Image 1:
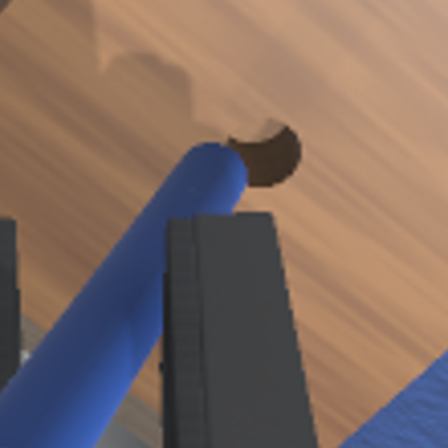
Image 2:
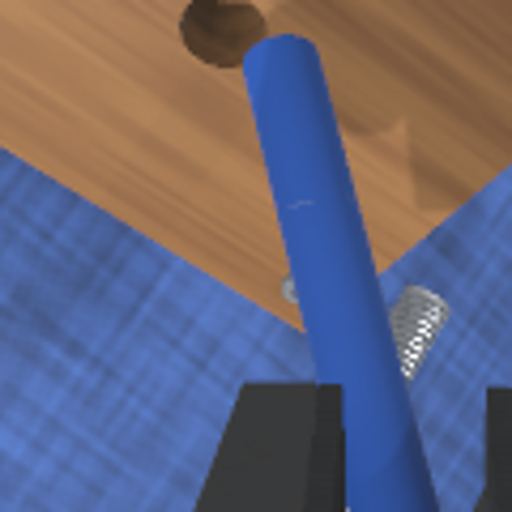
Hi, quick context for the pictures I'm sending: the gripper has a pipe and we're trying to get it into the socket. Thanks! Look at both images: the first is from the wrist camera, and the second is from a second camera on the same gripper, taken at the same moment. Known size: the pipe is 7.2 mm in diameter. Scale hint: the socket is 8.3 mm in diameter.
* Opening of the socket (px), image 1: (262, 153)
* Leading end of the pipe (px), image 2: (280, 62)
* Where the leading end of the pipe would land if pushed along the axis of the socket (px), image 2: (283, 31)
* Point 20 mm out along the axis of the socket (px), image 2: (205, 166)
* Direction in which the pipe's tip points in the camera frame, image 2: [-0.23, -0.88, 0.42]
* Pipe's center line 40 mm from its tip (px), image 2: (374, 435)
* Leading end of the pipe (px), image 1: (211, 176)
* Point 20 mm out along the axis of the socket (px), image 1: (281, 249)
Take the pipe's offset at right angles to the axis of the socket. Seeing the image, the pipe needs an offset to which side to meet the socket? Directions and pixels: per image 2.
The left
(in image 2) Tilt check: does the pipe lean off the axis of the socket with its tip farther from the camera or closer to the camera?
Closer
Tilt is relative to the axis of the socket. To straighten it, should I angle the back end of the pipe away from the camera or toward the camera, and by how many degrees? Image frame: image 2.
Toward the camera, 11 degrees
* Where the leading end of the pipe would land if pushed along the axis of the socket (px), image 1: (208, 154)
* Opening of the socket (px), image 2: (223, 31)
